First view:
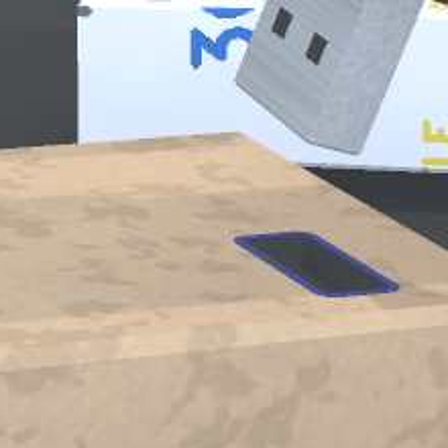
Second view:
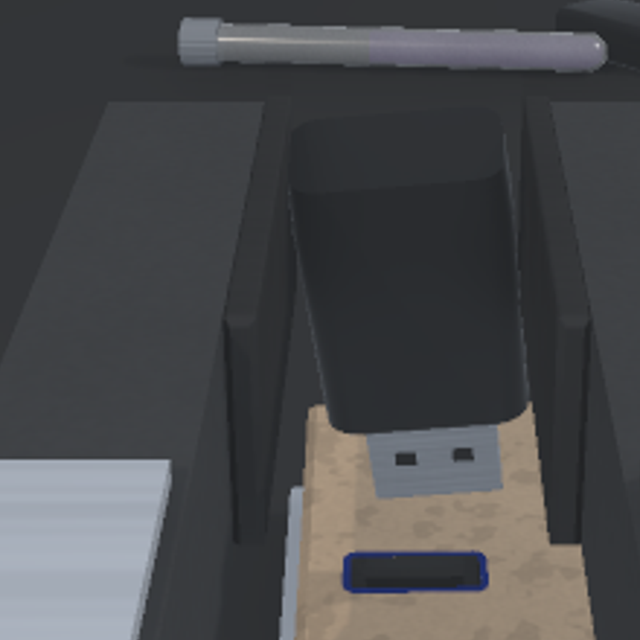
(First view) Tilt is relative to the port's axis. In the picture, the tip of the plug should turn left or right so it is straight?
right
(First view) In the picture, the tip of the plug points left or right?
left
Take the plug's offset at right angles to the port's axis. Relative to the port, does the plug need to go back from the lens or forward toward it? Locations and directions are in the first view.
Forward toward the lens, 1.3 mm.
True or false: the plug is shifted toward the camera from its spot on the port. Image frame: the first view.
False
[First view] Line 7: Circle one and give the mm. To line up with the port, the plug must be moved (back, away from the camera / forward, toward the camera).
Forward, toward the camera, 1.3 mm
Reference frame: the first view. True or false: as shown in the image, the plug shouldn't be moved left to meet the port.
True
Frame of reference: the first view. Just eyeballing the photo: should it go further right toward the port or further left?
It should go further right.
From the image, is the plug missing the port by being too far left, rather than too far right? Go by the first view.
Yes
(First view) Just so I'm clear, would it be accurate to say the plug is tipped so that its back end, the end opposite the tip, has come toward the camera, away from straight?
No
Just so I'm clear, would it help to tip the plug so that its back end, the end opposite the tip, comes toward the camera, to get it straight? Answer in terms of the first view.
Yes
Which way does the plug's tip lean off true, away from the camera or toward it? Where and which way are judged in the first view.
Toward
